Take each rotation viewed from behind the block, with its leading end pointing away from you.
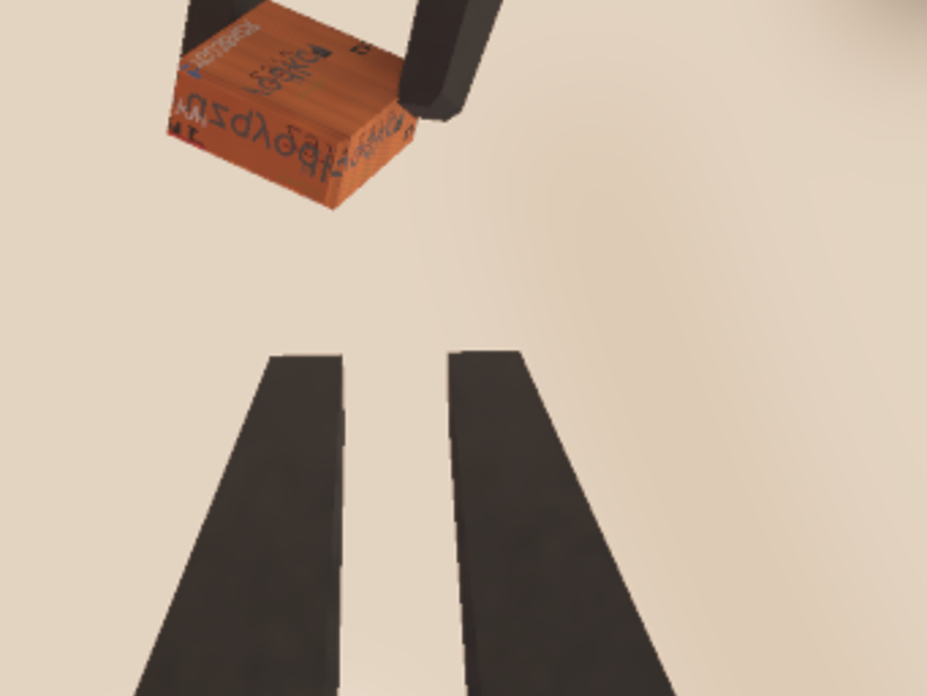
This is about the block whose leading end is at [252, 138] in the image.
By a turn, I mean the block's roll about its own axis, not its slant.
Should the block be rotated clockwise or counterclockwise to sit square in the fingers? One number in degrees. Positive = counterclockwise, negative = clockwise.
-17
